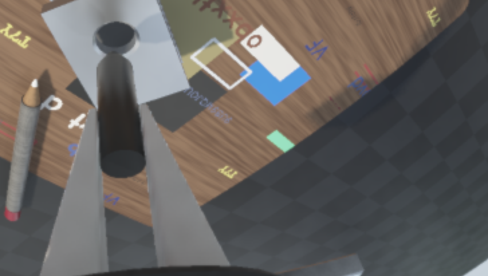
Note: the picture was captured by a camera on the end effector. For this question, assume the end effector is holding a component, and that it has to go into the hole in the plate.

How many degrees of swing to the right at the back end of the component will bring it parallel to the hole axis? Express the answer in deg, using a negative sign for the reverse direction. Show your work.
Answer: Tip at (113, 56)
50 mm back along its center line: (121, 149)
If it were straight, that would be at (120, 148)
The difference has a component of 1.0 px to the right
At about 3.09 px/mm, that's 1.0 / 3.09 = 0.3 mm
Its back end leans asin(0.3 / 50) = 0° that way
Answer: 0
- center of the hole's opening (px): (116, 40)
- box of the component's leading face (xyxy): [106, 50, 120, 62]
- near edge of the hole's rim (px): (114, 23)
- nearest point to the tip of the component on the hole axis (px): (117, 54)
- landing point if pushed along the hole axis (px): (112, 43)
